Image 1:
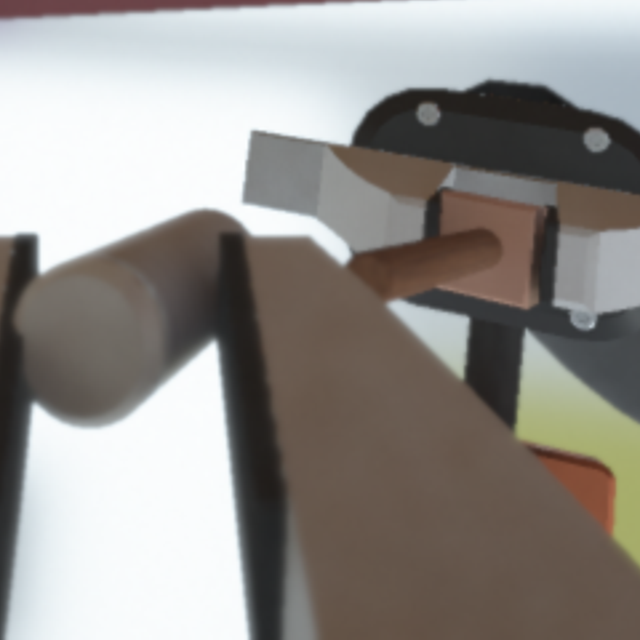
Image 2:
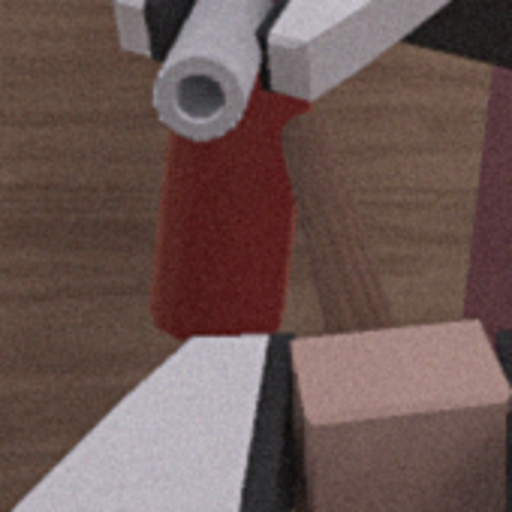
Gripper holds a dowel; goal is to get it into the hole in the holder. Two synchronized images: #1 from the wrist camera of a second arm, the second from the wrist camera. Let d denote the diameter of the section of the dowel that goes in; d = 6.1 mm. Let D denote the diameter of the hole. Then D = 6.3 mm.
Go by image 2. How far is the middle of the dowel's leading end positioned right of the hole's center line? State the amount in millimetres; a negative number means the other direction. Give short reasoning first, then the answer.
Tip at [305, 135], hole at [199, 98]
Gap along the axis ≈ 12.8 mm
Pushed straight in, it lands at [314, 95]
Its miss has a component of 108.6 px right
Scale that way ≈ 7.6 px/mm
Offset = 108.6 / 7.6 = 14.3 mm
=> 14.3
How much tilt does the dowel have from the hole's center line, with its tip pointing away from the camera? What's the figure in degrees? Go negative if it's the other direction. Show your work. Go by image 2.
Tip at [305, 135]
50 mm back along its center line: [369, 357]
If it were straight, that would be at [253, 385]
The difference has a component of 52.1 px closer to the camera
At about 10.59 px/mm, that's 52.1 / 10.59 = 4.9 mm
Its rear end leans asin(4.9 / 50) = 6° that way, so its tip points farther from the camera
=> 6
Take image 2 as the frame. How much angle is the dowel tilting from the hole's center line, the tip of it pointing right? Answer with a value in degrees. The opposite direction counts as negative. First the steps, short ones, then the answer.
Tip at [305, 135]
50 mm back along its center line: [369, 357]
If it were straight, that would be at [253, 385]
The difference has a component of 101.8 px right
At about 11.8 px/mm, that's 101.8 / 11.8 = 8.6 mm
Its rear end leans asin(8.6 / 50) = 10° that way, so its tip points left
=> -10
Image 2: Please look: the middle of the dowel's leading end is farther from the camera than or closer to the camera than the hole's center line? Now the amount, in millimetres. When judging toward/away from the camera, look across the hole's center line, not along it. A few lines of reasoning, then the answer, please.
Image 2: tip at [305, 135], hole at [199, 98]
Image 1: tip at [365, 279], hole at [208, 266]
Let g be the gap along the axis, d the offset away from image 2's camera, and s the offset to the right in image 2
s ≈ 14.3 mm
In image 2 it looks -0.6 mm out along the axis: 0.42 g + 0.91 d - 0.09 s = -0.6
In image 1 it looks 10.0 mm across the axis (down is positive): -0.93 d + 0.37 s = 10.0
Solving: g = 12.6 mm, d = -5.1 mm
=> Closer, 5.1 mm
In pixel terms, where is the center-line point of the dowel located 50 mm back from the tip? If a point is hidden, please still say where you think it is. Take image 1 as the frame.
[470, 251]
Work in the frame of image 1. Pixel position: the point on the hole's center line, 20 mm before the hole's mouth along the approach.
[249, 241]
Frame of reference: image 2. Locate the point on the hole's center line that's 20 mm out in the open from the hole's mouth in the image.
[170, 165]
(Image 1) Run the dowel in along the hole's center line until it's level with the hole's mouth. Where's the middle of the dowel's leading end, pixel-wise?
[349, 301]
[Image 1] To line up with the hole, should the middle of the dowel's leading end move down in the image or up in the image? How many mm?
Up, 2.6 mm
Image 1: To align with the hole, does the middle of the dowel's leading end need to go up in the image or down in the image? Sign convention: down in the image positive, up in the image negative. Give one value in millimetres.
-2.6
